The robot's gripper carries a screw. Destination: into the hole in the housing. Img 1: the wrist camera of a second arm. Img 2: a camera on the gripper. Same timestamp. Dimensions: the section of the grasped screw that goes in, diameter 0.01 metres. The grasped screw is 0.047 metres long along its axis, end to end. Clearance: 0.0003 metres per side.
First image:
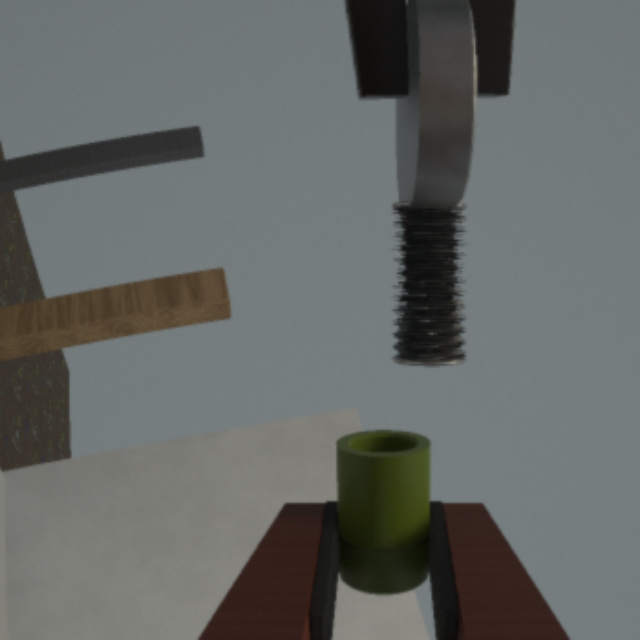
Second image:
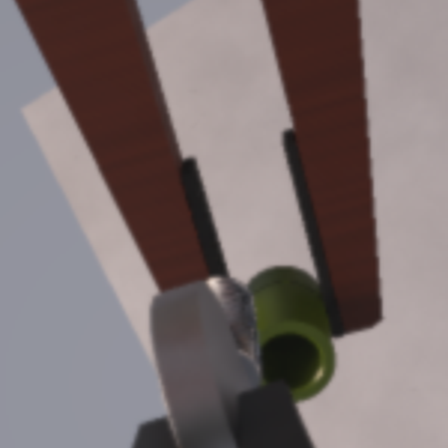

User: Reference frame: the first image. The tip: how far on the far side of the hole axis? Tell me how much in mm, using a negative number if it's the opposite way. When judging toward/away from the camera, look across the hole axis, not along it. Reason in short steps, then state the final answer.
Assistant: The first image: tip at (429, 361), hole at (383, 442)
The second image: tip at (220, 305), hole at (289, 363)
Let g be the gap along the axis, d the offset away from the first image's camera, and s the offset to the right in the first image
s ≈ 6.6 mm
In the first image it looks 10.6 mm out along the axis: 0.96 g + 0.28 d - 0.01 s = 10.6
In the second image it looks -9.6 mm out along the axis: 0.47 g + 0.88 d + 0.1 s = -9.6
Solving: g = 17.2 mm, d = -20.8 mm
So: -20.8
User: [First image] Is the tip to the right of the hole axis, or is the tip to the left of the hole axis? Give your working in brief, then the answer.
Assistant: Tip at (429, 361), hole at (383, 442)
Gap along the axis ≈ 17.1 mm
Pushed straight in, it lands at (427, 485)
Its miss has a component of 44.2 px right
Scale that way ≈ 6.7 px/mm
Offset = 44.2 / 6.7 = 6.6 mm
So: Right
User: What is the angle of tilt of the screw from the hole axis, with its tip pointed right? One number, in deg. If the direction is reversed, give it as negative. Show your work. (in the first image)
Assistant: Tip at (429, 361)
30 mm back along its center line: (429, 133)
If it were straight, that would be at (430, 131)
The difference has a component of 0.6 px left
At about 7.9 px/mm, that's 0.6 / 7.9 = 0.1 mm
Its back end leans asin(0.1 / 30) = 0° that way
So: 0
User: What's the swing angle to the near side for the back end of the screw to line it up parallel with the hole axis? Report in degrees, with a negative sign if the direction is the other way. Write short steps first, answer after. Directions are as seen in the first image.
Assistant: If it were straight, the screw would be seen about 80° from end-on
It's seen about 83° from end-on
Its back end leans 83 - 80 = 3° to the far side, so its tip points to the near side
So: +3
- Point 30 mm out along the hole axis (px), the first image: (382, 255)
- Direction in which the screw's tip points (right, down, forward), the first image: [0.00, 0.96, 0.29]
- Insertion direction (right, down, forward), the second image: [0.02, -0.48, 0.88]
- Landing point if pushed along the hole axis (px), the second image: (220, 259)
